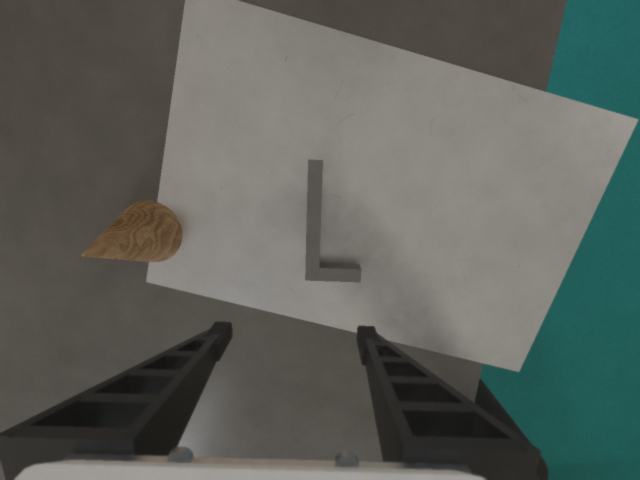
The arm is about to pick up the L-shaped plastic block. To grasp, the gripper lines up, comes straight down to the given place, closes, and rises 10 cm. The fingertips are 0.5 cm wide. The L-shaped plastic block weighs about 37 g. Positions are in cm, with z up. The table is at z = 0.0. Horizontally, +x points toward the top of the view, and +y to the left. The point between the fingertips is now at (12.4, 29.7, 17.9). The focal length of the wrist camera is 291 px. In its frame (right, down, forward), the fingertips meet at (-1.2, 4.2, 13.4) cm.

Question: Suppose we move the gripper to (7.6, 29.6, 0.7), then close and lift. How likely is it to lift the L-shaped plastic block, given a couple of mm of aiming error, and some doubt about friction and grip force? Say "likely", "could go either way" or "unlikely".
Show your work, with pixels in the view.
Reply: Open fingertips: (283, 286) and (336, 288)
Their height above the table: 0.7 cm
Way in: clear.
Between the pads: nothing. They close 0.9 cm to the side of it.
Answer: unlikely

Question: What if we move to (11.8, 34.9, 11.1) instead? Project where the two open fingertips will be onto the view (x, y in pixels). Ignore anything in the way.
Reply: (186, 286) and (268, 288)
